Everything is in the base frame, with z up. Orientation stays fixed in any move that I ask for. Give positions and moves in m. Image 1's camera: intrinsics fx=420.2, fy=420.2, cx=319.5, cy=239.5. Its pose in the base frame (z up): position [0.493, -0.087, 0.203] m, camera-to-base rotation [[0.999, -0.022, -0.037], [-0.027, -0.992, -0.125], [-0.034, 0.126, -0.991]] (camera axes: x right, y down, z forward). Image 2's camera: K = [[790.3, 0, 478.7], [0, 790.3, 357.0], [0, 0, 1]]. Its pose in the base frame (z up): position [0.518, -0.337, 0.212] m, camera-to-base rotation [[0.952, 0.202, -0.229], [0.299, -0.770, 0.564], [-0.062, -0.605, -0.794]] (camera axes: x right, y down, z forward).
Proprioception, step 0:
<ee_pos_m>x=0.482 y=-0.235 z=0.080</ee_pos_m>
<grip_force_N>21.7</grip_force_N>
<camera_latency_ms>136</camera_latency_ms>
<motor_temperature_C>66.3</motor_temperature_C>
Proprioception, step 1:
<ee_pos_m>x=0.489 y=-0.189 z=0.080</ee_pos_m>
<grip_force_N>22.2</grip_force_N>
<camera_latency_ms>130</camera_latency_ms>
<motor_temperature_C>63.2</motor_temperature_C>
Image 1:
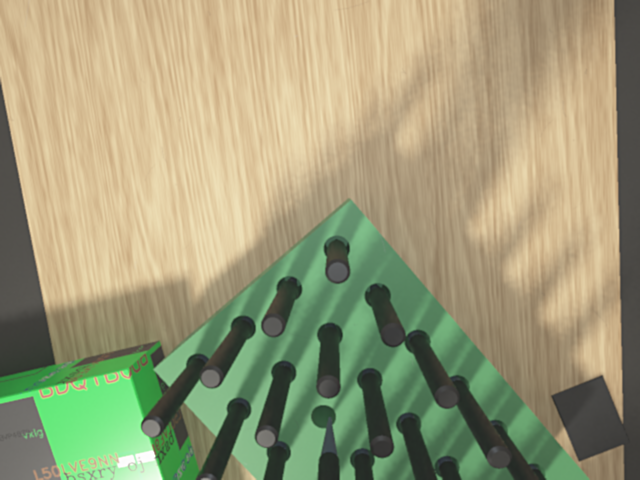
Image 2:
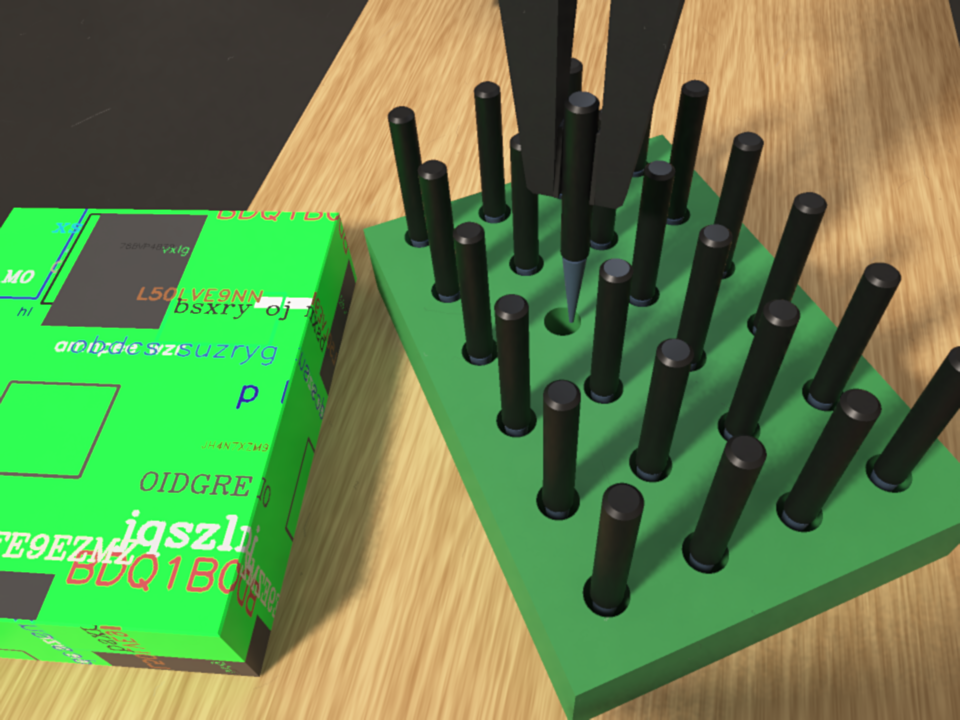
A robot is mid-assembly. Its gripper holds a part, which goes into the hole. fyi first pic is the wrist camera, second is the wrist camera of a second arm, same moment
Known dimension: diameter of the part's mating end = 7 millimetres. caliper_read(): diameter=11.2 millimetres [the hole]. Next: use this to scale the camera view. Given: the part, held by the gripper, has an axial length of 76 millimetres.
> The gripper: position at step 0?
x=0.482 y=-0.235 z=0.080
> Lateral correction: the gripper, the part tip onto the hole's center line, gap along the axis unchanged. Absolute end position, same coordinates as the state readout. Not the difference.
x=0.486 y=-0.189 z=0.080
